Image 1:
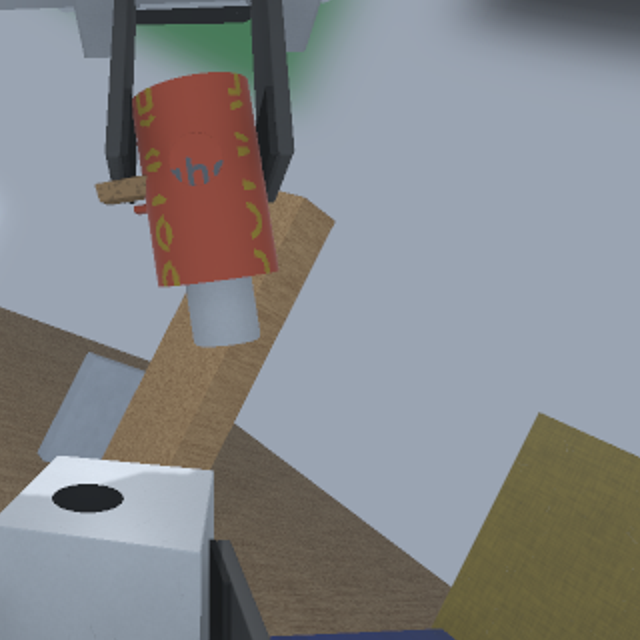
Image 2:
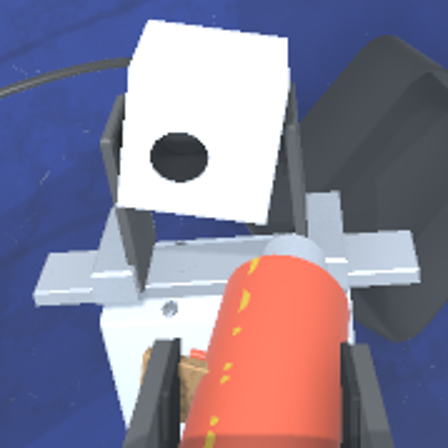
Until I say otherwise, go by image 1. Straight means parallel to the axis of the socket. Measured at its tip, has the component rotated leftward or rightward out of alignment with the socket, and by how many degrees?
Rightward, 9°

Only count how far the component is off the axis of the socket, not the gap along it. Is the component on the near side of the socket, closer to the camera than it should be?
Yes

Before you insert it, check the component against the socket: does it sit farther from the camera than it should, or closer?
Closer

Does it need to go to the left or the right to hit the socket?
left

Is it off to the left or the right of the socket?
right

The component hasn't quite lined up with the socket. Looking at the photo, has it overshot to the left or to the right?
It has overshot to the right.
